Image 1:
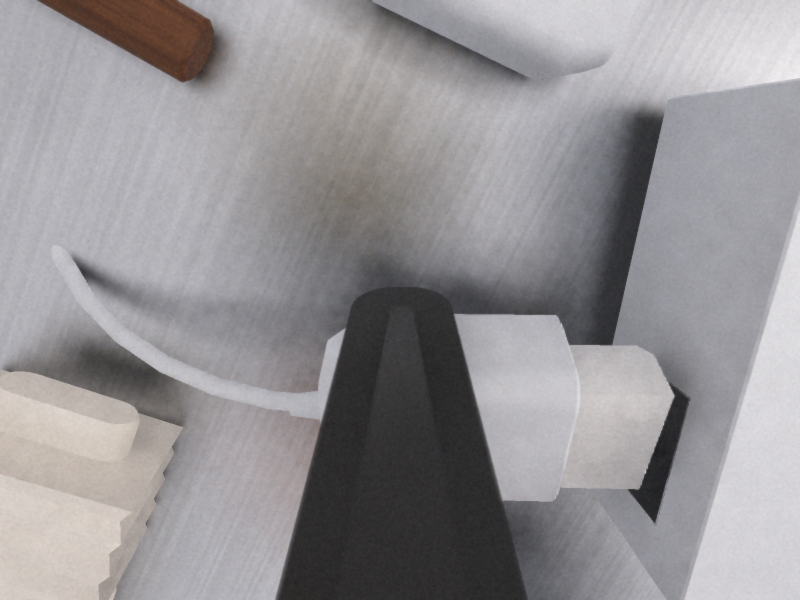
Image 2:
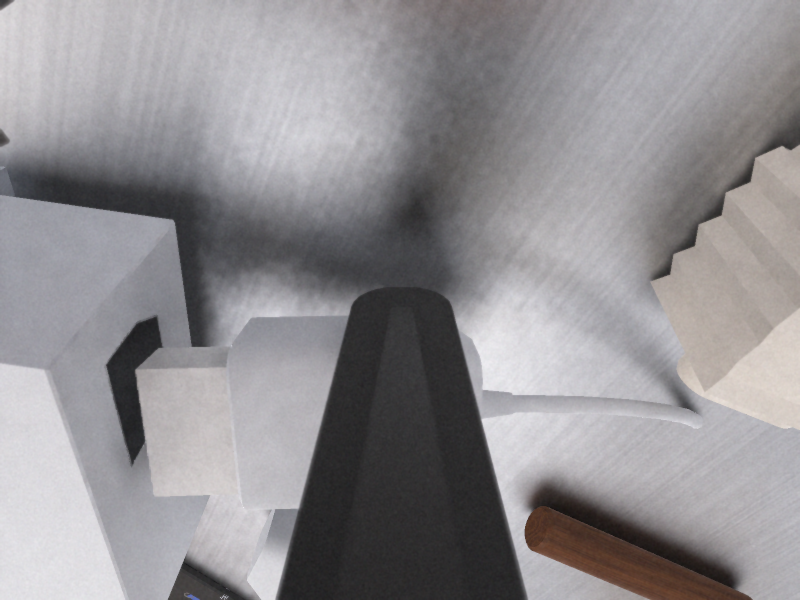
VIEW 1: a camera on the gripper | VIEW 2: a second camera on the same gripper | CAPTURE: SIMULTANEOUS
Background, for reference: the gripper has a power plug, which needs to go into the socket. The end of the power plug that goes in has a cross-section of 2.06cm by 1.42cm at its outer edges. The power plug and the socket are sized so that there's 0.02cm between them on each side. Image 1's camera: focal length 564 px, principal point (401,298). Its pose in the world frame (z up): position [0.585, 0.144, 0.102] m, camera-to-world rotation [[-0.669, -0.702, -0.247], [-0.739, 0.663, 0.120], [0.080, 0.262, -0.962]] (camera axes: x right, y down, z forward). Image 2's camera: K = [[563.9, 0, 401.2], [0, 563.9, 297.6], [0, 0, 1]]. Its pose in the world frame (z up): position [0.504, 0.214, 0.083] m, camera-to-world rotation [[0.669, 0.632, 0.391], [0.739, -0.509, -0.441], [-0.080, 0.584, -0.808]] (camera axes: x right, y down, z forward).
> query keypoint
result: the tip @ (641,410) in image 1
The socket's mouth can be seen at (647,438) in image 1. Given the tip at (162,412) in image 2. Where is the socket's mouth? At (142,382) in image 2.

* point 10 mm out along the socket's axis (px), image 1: (588,434)
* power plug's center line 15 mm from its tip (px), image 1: (545,408)
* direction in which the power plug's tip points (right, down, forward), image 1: [1.00, 0.01, -0.03]
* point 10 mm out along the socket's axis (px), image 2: (207,391)
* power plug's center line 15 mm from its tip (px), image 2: (257,410)
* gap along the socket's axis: 3 mm
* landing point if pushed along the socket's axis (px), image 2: (145,410)
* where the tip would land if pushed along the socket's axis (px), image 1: (657,411)
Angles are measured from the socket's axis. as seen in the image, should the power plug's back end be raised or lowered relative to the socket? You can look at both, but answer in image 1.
it should be raised.
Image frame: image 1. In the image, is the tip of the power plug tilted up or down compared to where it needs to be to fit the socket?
up
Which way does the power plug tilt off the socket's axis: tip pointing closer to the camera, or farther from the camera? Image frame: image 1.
closer
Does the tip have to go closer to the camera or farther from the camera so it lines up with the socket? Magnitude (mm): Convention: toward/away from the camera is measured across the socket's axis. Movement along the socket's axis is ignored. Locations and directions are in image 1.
3 mm farther
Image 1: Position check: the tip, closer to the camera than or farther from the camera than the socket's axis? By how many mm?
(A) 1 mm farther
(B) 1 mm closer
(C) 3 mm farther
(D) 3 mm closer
D
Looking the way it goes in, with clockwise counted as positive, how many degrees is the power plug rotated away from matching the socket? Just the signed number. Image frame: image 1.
+21
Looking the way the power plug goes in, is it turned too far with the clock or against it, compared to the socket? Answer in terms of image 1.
With it
